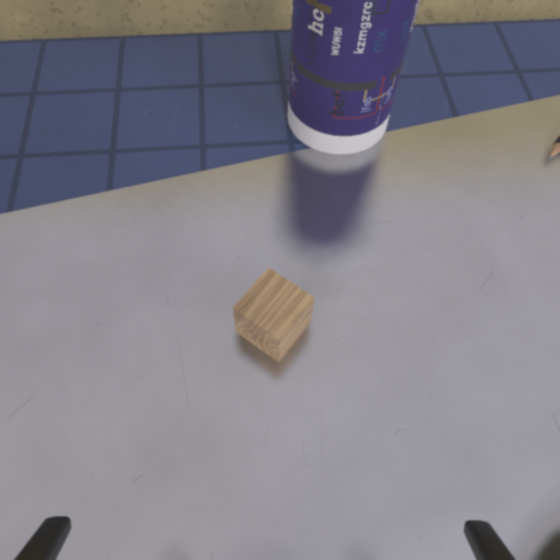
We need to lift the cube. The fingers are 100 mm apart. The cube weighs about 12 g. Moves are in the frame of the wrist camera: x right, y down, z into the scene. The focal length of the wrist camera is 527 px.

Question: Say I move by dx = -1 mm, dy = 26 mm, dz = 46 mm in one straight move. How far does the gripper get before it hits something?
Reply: All the way

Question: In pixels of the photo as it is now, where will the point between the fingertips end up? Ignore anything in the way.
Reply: (268, 539)

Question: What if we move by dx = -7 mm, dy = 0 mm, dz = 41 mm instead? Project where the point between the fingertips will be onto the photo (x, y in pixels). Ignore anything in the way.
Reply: (249, 467)

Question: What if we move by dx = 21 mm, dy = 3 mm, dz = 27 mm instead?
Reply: (340, 494)

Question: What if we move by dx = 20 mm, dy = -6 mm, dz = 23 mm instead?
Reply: (337, 467)

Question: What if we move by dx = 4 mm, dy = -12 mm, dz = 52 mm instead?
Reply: (283, 423)
